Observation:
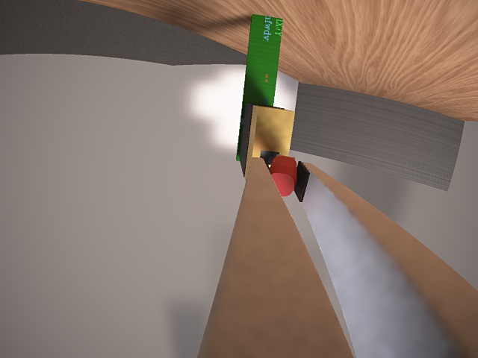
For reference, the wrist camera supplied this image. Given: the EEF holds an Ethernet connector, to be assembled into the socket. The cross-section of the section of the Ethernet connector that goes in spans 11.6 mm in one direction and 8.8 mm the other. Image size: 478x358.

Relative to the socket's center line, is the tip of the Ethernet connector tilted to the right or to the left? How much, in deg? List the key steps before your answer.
Tip at (285,160)
30 mm back along its center line: (282,174)
If it were straight, that would be at (298,175)
The difference has a component of 15.7 px to the left
At about 1.83 px/mm, that's 15.7 / 1.83 = 8.6 mm
Its back end leans asin(8.6 / 30) = 17° that way, so its tip points to the right
Final answer: right, 17°
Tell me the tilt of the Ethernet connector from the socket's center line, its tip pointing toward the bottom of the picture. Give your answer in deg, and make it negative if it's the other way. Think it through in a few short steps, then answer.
Tip at (285,160)
30 mm back along its center line: (282,174)
If it were straight, that would be at (298,175)
The difference has a component of 0.7 px toward the top of the picture
At about 1.83 px/mm, that's 0.7 / 1.83 = 0.4 mm
Its back end leans asin(0.4 / 30) = 1° that way, so its tip points toward the bottom of the picture
Final answer: 1
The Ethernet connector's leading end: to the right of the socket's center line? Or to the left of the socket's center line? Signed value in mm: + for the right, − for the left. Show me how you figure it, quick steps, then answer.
Tip at (285,160), socket at (269,156)
Gap along the axis ≈ 3.8 mm
Pushed straight in, it lands at (283,159)
Its miss has a component of 14.6 px to the right
Scale that way ≈ 1.5 px/mm
Offset = 14.6 / 1.5 = 9.7 mm
Final answer: 9.7
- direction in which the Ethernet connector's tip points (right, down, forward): [0.25, -0.31, 0.92]
